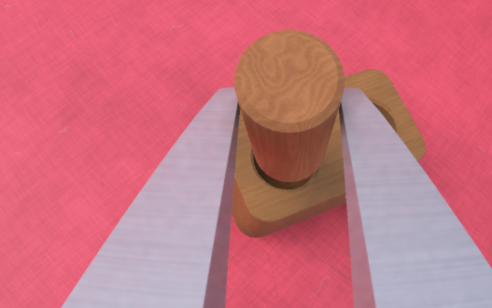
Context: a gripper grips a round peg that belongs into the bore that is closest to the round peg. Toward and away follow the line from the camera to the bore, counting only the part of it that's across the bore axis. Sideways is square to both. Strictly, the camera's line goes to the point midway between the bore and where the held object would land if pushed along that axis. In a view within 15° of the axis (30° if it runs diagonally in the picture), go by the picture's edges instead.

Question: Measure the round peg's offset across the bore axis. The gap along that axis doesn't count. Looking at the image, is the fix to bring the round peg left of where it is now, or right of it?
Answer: The fix is to bring it right.

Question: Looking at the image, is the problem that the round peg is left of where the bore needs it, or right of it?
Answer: It's left of it.

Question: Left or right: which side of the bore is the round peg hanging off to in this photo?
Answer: left

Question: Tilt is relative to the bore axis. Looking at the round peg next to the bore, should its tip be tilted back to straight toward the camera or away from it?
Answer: Its tip should be tilted back toward the camera.

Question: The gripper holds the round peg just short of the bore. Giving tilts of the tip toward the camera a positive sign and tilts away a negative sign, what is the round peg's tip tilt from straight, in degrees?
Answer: -14°

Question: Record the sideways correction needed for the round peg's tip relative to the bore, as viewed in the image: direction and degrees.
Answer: Left, 7°

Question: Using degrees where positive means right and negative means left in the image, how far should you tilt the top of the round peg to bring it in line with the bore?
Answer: 7°

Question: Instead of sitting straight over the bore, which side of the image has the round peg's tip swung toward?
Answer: Right

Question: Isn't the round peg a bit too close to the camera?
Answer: Yes
